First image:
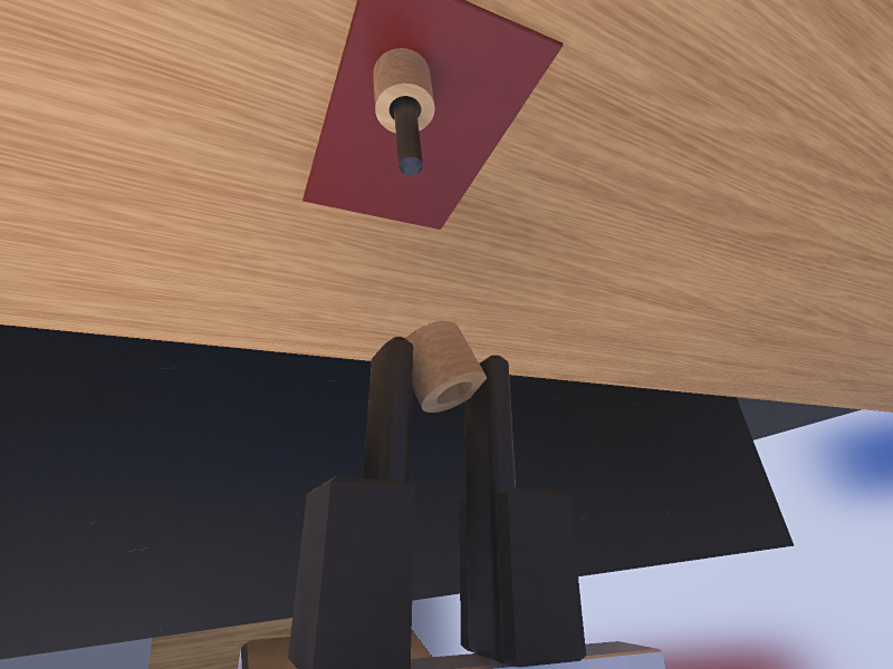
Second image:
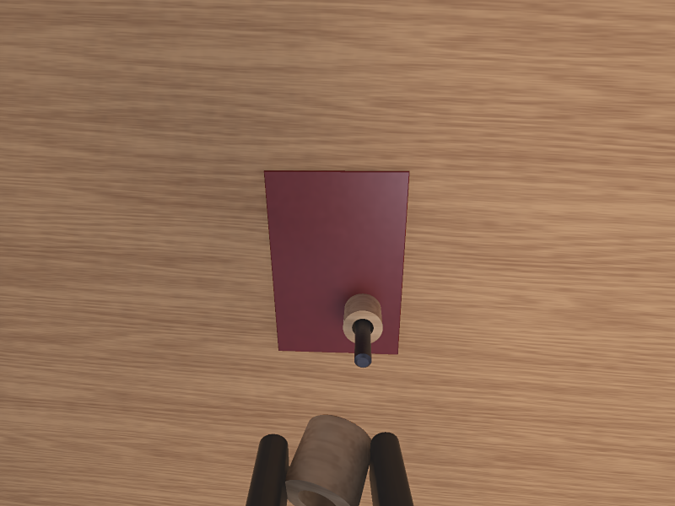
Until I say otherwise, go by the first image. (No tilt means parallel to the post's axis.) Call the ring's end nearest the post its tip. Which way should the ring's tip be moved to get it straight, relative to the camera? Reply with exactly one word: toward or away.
toward

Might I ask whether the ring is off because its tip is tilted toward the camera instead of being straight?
No

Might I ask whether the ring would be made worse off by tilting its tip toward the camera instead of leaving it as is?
No

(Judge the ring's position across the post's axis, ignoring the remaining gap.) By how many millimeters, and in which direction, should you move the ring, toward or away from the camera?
15 mm toward the camera

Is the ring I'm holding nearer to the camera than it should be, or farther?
It's farther than it should be.

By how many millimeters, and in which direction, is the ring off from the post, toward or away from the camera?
15 mm away from the camera

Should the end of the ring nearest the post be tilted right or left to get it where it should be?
right

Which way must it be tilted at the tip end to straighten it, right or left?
right
